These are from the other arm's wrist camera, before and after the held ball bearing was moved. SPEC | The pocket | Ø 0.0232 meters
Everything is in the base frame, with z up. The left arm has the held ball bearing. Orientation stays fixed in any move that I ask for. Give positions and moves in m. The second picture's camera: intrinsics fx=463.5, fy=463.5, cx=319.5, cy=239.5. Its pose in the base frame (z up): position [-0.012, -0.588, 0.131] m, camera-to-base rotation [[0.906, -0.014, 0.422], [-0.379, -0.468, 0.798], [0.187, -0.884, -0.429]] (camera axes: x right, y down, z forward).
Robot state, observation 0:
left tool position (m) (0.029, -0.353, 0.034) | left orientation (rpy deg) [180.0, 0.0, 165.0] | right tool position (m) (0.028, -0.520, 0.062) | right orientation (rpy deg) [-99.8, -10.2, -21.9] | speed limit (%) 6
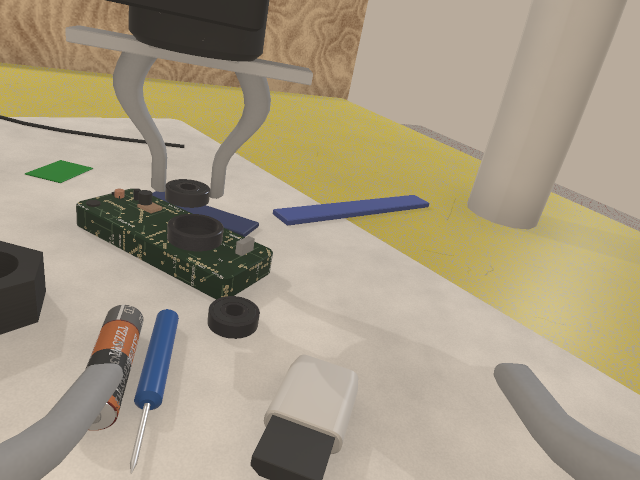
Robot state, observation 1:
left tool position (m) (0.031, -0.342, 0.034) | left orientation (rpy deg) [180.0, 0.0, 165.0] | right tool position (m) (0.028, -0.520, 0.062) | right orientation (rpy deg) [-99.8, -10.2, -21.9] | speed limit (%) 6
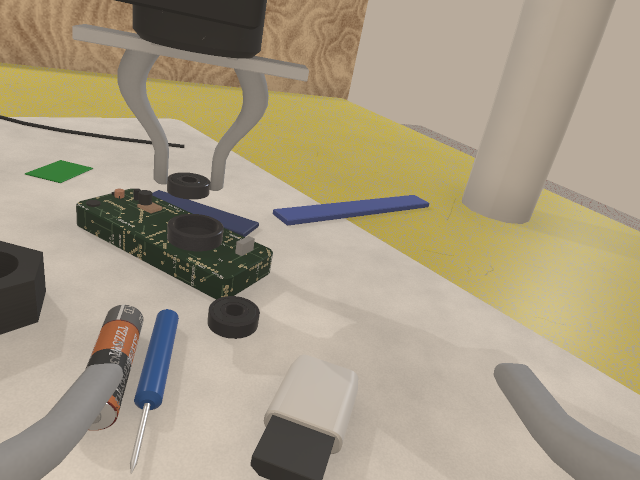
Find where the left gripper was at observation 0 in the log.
(0.029, -0.353, 0.034)

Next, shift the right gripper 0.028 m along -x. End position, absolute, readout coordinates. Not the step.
(0.000, -0.520, 0.062)
